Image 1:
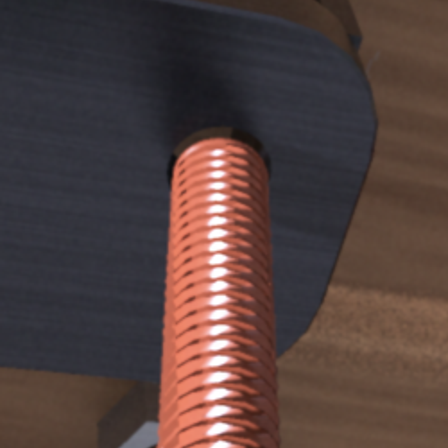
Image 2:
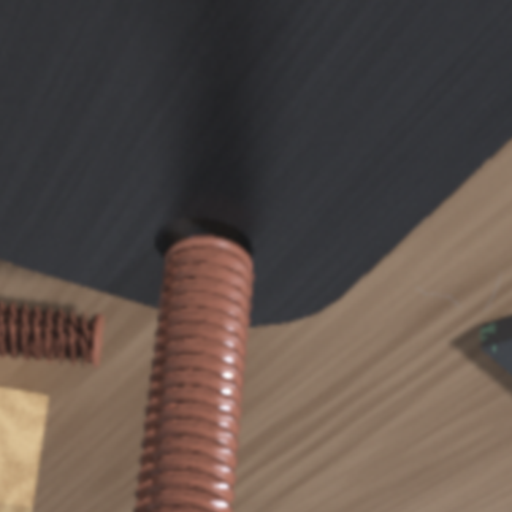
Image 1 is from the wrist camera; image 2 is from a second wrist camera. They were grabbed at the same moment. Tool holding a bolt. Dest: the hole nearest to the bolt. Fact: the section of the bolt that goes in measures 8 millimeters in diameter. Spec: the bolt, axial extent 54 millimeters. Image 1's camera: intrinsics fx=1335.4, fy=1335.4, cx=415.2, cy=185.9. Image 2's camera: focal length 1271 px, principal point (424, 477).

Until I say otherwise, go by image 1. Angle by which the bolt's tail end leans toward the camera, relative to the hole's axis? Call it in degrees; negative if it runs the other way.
0

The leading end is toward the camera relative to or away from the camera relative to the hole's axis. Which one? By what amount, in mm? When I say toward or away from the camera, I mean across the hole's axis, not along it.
Toward, 0.6 mm

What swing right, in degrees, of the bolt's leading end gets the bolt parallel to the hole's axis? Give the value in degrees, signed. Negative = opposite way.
-5

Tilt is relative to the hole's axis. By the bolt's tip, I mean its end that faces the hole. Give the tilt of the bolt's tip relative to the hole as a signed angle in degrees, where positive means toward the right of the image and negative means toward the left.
+5°
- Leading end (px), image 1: (220, 175)
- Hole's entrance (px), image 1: (219, 171)
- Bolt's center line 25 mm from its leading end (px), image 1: (219, 379)
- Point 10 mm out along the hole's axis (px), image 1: (230, 239)
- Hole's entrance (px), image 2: (203, 246)
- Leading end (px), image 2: (209, 262)
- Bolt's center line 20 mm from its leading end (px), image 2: (189, 455)
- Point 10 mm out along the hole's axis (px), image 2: (194, 343)
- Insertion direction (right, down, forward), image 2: [0.01, -0.91, 0.41]
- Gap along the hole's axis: 1.6 mm
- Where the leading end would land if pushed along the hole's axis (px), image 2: (210, 247)
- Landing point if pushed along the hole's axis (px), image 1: (218, 165)

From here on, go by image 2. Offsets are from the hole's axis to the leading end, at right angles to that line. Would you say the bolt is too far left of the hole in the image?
No
